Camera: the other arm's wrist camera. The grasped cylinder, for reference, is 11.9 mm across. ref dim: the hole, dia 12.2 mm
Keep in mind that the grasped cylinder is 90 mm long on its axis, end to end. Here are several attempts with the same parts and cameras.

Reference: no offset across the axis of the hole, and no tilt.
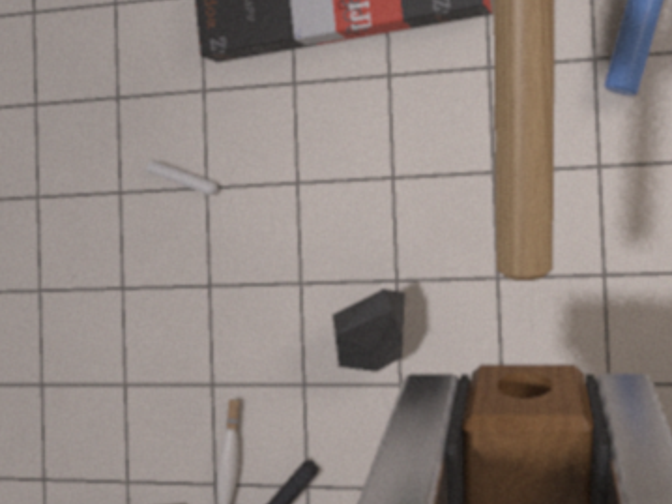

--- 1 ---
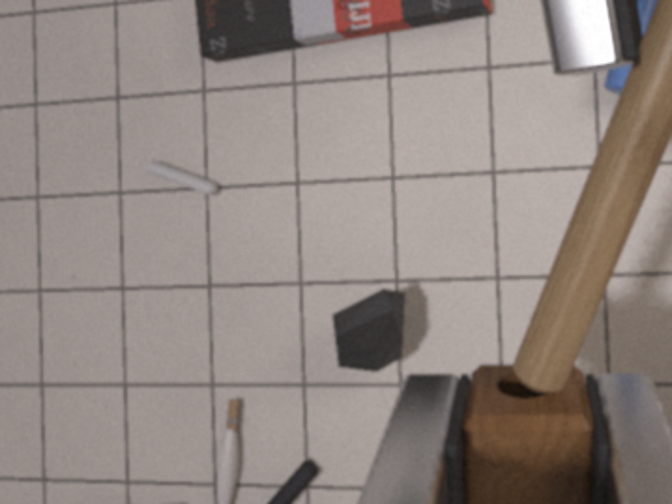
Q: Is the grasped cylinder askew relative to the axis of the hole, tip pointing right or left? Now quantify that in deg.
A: left, 20 degrees
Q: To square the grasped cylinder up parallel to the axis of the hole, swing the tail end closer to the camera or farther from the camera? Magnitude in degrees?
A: farther, 5 degrees
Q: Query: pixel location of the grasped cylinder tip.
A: (536, 379)

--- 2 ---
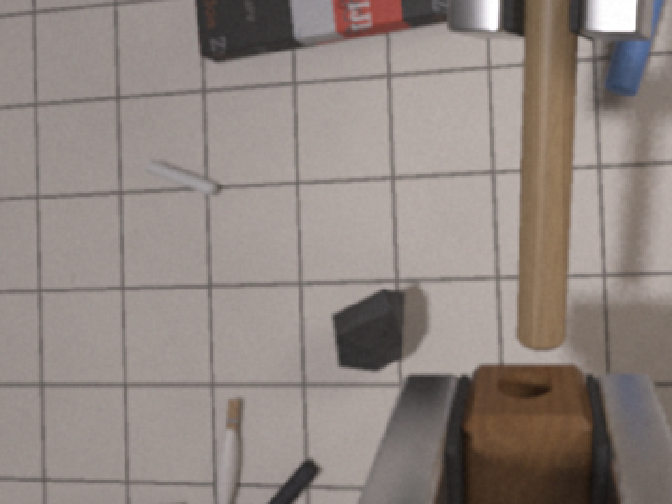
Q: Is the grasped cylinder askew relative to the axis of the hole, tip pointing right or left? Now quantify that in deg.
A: left, 2 degrees
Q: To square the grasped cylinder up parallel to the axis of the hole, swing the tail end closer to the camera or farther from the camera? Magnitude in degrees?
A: closer, 1 degree
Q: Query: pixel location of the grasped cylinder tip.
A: (540, 344)

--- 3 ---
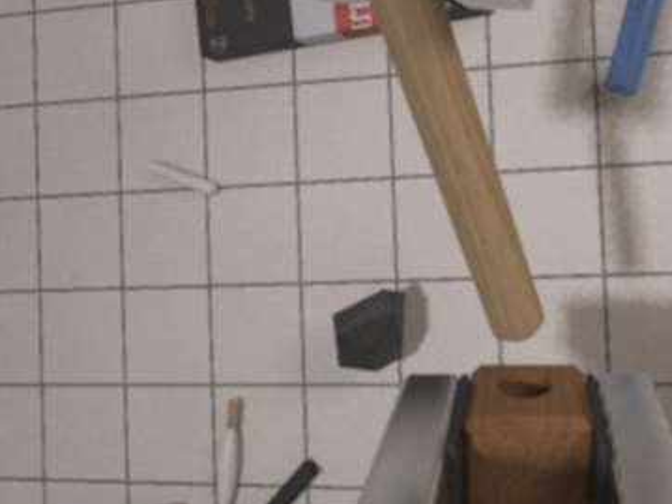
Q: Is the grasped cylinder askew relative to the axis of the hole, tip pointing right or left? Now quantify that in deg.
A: right, 16 degrees
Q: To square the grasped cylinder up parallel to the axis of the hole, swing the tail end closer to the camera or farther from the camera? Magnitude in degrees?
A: farther, 13 degrees
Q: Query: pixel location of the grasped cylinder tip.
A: (520, 329)

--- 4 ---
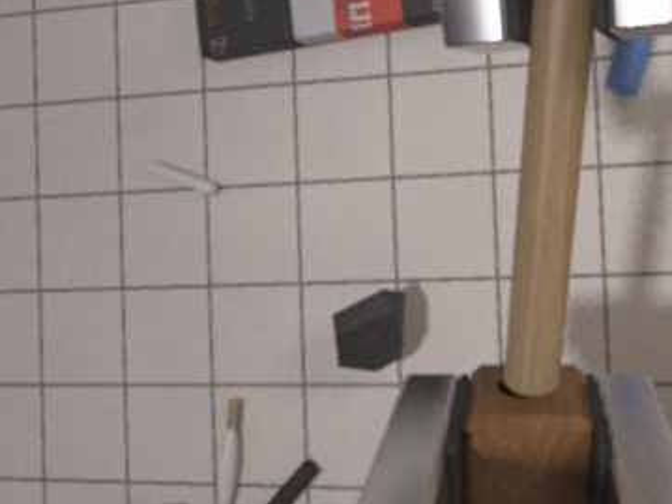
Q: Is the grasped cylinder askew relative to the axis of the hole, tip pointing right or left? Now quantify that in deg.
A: left, 5 degrees
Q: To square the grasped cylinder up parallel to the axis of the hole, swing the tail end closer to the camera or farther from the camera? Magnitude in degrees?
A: farther, 2 degrees
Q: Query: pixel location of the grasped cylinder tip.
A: (530, 386)

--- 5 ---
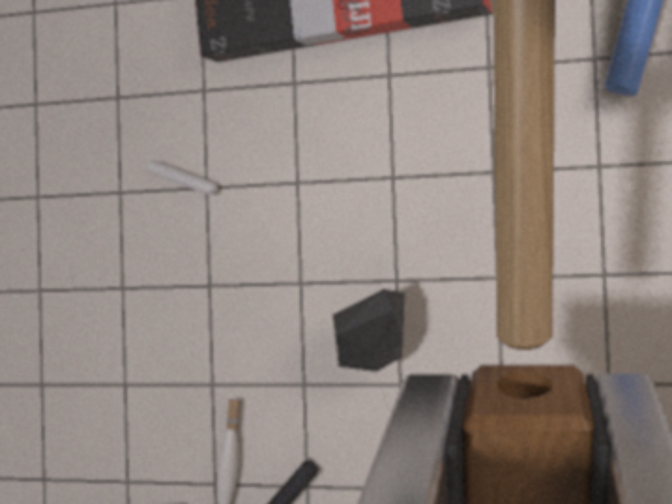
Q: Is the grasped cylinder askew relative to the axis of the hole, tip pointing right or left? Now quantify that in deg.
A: 0 degrees
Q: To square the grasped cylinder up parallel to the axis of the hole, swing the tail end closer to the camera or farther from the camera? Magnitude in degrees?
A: 0 degrees
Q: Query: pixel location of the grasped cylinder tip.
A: (524, 341)

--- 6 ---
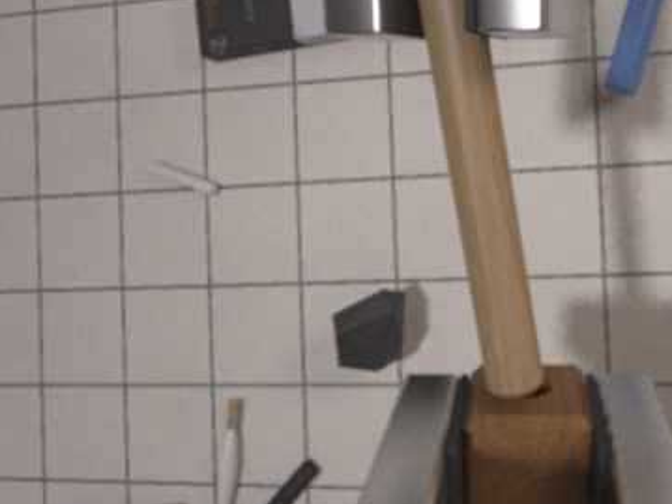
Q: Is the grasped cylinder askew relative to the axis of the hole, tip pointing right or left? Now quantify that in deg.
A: right, 9 degrees
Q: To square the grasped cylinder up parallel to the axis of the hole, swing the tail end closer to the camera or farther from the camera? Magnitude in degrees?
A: closer, 3 degrees
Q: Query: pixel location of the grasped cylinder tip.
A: (516, 388)

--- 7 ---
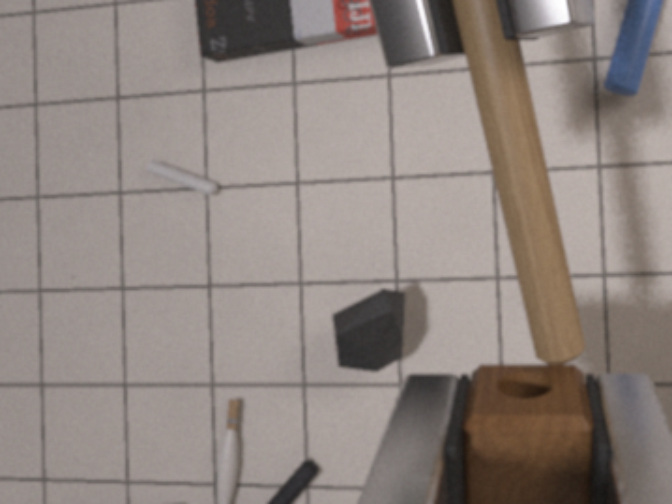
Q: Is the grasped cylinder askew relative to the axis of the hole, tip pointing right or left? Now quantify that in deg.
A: right, 12 degrees
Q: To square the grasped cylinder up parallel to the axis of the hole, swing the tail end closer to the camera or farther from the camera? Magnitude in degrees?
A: 0 degrees
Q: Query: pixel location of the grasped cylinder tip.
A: (561, 356)
